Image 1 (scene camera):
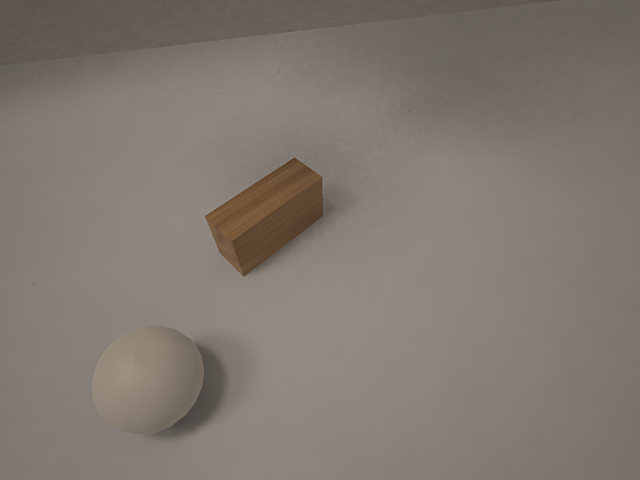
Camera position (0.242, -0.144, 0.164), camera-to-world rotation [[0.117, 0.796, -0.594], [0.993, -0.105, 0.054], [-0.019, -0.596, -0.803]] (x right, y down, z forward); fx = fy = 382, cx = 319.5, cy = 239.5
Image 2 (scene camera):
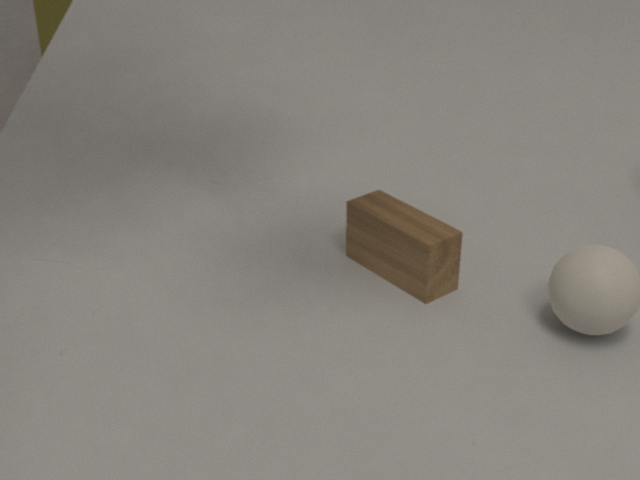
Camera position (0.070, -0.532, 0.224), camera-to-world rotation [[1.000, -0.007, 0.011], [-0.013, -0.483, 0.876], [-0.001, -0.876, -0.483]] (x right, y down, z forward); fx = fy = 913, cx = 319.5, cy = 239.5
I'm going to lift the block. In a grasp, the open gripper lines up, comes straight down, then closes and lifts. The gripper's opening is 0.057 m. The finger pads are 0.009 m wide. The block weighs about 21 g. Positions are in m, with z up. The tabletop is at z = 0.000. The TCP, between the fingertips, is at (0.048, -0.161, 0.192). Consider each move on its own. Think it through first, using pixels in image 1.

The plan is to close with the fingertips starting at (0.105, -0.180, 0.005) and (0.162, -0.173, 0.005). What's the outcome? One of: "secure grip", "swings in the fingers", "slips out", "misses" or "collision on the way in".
Open fingertips: (229, 220) and (244, 313)
Their height above the table: 0.005 m
Way in: clear.
The fingers overlap it by 0.025 m from their tips.
They meet a corner or a slope.
That's too steep for friction to hold.
Answer: slips out

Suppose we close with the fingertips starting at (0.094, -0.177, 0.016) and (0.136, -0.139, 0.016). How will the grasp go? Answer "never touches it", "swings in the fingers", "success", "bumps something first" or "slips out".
Open fingertips: (231, 191) and (310, 247)
Their height above the table: 0.016 m
Way in: clear.
The fingers overlap it by 0.014 m from their tips.
Width at the pads: 0.020 m
Once gripped, the pads press on it head-on.
Weight: about 21 g
Center of mass: (269, 215), 0.002 m horizontally from the middle of where it's gripped
The pads can hold that.
Answer: success

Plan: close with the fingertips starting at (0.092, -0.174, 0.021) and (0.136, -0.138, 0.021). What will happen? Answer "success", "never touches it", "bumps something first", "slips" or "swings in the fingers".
Open fingertips: (236, 181) and (312, 240)
Their height above the table: 0.021 m
Way in: clear.
The fingers overlap it by 0.010 m from their tips.
Width at the pads: 0.020 m
Once gripped, the pads press on it head-on.
Weight: about 21 g
Center of mass: (269, 215), 0.001 m horizontally from the middle of where it's gripped
The pads can hold that.
Answer: success
